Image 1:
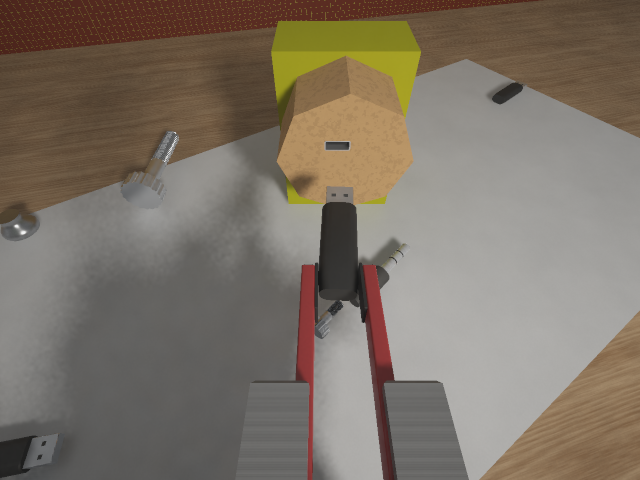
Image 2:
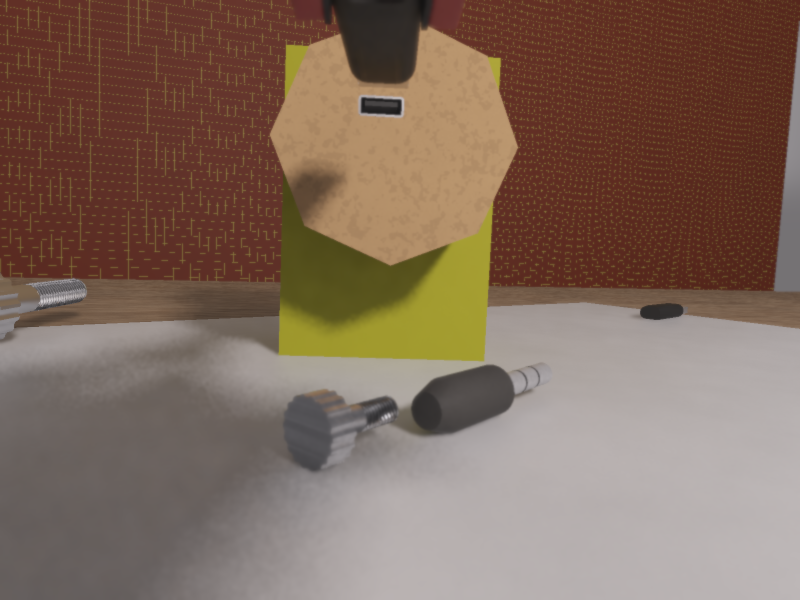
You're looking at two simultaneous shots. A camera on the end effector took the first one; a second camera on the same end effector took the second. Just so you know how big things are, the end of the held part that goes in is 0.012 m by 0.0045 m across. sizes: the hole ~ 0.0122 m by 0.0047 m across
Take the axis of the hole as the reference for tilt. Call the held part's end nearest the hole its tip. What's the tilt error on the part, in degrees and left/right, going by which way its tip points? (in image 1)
3° right
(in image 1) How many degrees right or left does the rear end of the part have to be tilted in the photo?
3° right.
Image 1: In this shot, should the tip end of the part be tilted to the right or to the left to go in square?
It should be tilted to the left.
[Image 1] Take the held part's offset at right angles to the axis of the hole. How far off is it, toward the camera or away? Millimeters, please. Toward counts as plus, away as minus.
-0.9 mm
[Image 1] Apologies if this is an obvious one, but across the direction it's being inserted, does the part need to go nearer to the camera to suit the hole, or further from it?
nearer
